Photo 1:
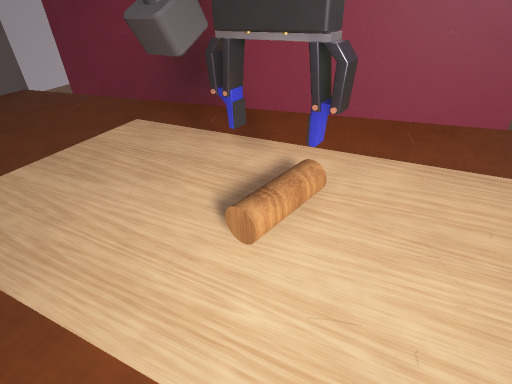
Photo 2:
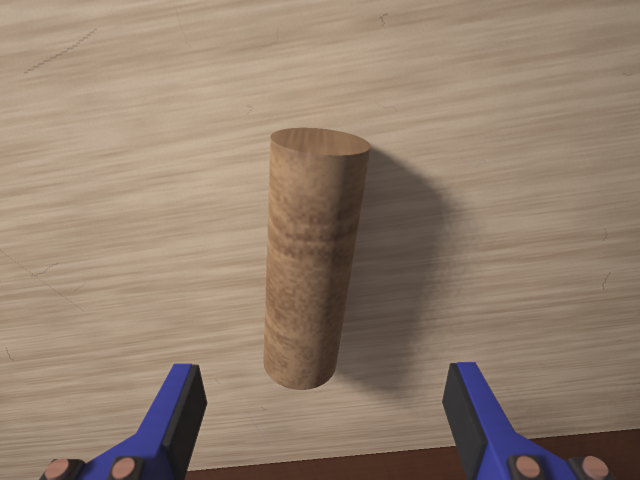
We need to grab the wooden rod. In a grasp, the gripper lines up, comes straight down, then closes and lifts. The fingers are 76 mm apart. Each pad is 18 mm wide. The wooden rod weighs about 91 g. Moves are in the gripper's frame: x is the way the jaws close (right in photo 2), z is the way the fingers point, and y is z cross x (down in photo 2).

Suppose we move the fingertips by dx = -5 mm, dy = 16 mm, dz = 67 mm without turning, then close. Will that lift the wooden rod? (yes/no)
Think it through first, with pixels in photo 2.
Open fingertips: [234, 295] and [390, 294]
Their height above the table: 22 mm
Way in: clear.
The fingers overlap it by 18 mm from their tips.
Width at the pads: 40 mm
Once gripped, the pads press on it about 10° from head-on.
Weight: about 91 g
Center of mass: [308, 267], 14 mm horizontally from the middle of where it's gripped
The pads can hold that.
Answer: yes
